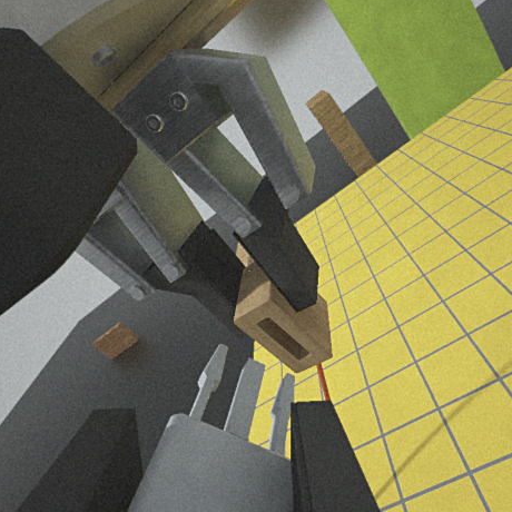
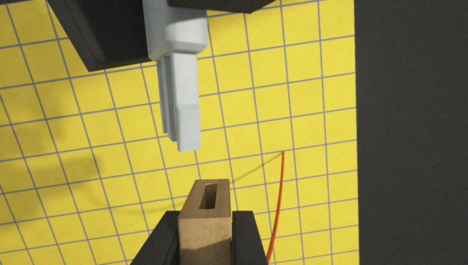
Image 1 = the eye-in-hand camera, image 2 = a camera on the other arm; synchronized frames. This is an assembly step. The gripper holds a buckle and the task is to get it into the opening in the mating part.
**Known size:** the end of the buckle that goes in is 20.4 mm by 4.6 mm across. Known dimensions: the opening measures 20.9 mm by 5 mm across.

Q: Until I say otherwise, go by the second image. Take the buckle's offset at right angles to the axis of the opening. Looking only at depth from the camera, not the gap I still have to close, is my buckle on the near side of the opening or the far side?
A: It's on the near side.
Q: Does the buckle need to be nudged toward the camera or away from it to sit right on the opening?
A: Away from it
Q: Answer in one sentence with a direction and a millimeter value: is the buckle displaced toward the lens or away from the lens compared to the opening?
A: It is displaced 16 mm toward the lens.
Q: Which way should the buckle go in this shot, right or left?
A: It should go right.
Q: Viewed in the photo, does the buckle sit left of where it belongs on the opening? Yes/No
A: Yes
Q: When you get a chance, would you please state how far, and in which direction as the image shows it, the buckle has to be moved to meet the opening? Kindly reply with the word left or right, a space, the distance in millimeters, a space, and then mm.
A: right 8 mm
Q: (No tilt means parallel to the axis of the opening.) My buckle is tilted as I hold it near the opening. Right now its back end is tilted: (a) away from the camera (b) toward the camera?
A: b
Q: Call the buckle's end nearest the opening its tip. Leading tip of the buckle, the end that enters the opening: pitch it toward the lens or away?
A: Toward the lens
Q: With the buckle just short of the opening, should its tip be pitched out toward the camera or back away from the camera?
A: Out toward the camera
